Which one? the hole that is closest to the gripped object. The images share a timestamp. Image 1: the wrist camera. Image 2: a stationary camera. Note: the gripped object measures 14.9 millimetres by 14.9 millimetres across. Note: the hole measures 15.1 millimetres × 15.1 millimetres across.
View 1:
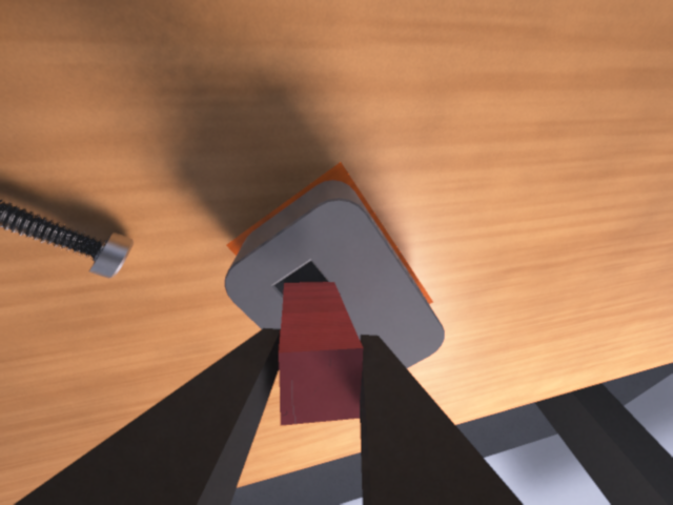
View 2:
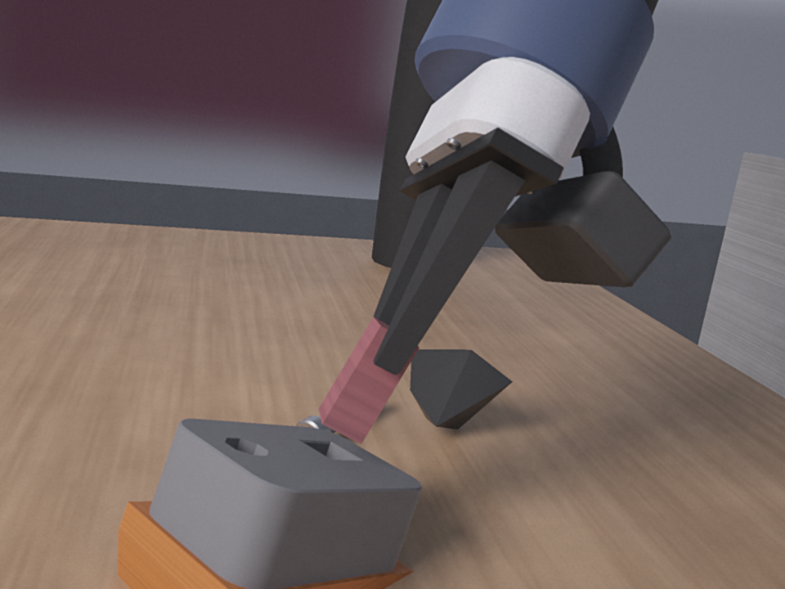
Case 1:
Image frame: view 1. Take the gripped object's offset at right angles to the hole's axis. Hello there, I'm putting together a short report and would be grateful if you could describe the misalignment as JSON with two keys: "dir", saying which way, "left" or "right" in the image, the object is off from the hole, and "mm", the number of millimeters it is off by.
{"dir": "right", "mm": 1.2}

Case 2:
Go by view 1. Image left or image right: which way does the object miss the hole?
Image right

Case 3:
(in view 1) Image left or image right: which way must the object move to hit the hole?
Image left

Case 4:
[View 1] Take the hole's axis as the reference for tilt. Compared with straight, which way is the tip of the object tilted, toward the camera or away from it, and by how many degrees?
Away from the camera, 11°

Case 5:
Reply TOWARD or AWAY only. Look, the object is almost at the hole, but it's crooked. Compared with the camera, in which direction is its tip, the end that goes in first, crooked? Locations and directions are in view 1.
AWAY

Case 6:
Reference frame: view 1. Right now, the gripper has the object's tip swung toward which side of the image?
Left

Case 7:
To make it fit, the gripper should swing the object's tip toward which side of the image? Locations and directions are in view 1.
Right
